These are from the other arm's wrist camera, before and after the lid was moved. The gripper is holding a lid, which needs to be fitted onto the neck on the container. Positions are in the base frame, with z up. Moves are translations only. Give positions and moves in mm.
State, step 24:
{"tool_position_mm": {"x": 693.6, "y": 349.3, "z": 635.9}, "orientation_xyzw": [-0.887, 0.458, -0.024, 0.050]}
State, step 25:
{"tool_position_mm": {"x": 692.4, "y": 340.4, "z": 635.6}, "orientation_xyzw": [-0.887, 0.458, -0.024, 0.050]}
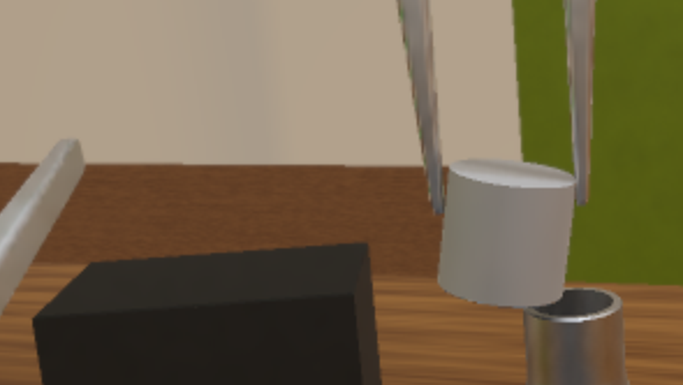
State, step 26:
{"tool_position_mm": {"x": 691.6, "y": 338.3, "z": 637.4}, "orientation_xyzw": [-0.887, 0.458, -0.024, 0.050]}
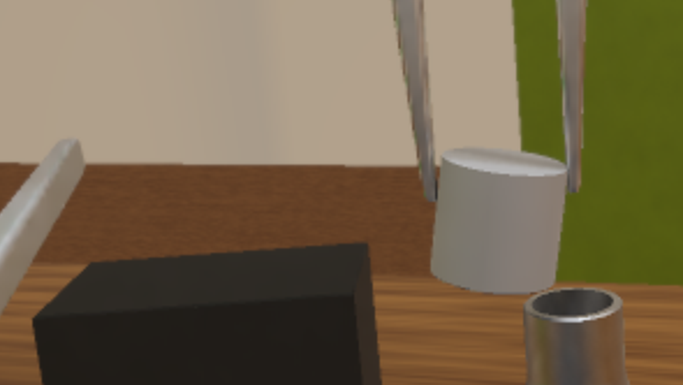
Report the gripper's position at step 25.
{"x": 692.4, "y": 340.4, "z": 635.6}
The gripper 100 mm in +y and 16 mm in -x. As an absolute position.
{"x": 675.6, "y": 438.3, "z": 637.4}
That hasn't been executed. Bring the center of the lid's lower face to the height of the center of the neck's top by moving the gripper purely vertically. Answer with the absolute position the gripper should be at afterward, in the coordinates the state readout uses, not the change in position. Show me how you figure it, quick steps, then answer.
Now at {"x": 691.6, "y": 338.3, "z": 637.4}
Move by {"x": 0.0, "y": 0.0, "z": -6.1}
x: 691.6 + 0.0 = 691.6
y: 338.3 + 0.0 = 338.3
z: 637.4 - 6.1 = 631.3
Final answer: {"x": 691.6, "y": 338.3, "z": 631.3}
